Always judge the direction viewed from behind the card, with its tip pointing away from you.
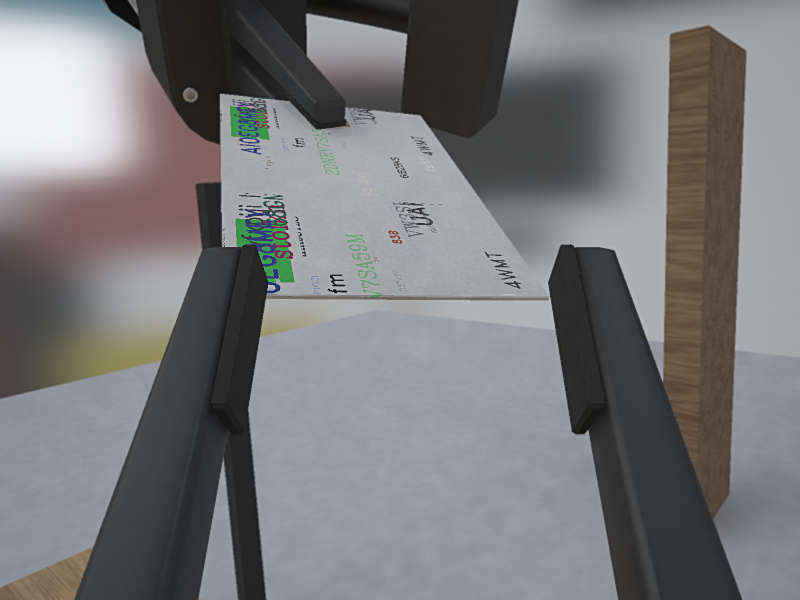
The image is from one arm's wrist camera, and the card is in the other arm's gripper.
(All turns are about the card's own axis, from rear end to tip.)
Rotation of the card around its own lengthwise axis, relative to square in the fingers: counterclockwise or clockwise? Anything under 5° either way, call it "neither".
Counterclockwise
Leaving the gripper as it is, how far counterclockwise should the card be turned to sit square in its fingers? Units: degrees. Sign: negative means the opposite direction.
-7
